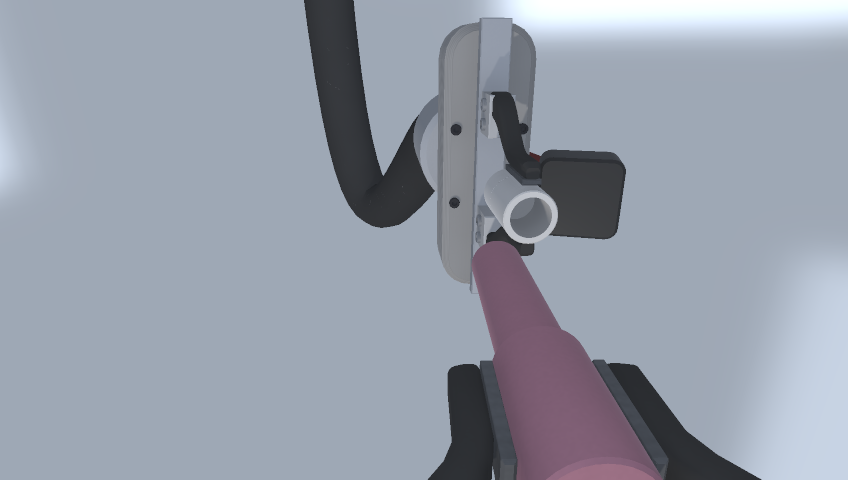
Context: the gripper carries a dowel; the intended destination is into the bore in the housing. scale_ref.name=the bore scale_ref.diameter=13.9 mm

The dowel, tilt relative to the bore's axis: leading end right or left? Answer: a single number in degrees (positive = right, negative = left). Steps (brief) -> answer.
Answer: Leading end at (495, 263)
50 mm back along its center line: (535, 360)
If it were straight, that would be at (557, 373)
The difference has a component of 22.7 px left
At about 5.43 px/mm, that's 22.7 / 5.43 = 4.2 mm
Its tail end leans asin(4.2 / 50) = 5° that way, so its leading end points right
Answer: +5
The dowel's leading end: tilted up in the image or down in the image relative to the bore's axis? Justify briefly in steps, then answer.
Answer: Leading end at (495, 263)
50 mm back along its center line: (535, 360)
If it were straight, that would be at (557, 373)
The difference has a component of 13.5 px up in the image
At about 4.72 px/mm, that's 13.5 / 4.72 = 2.9 mm
Its tail end leans asin(2.9 / 50) = 3° that way, so its leading end points down in the image
Answer: Down
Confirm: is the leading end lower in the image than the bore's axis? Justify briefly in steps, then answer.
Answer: Leading end at (495, 263), bore at (531, 218)
Gap along the axis ≈ 28.7 mm
Pushed straight in, it lands at (476, 227)
Its miss has a component of 8.1 px down in the image
Scale that way ≈ 2.92 px/mm
Offset = 8.1 / 2.92 = 2.8 mm
Answer: Yes
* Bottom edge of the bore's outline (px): (529, 237)
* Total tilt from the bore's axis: 6°
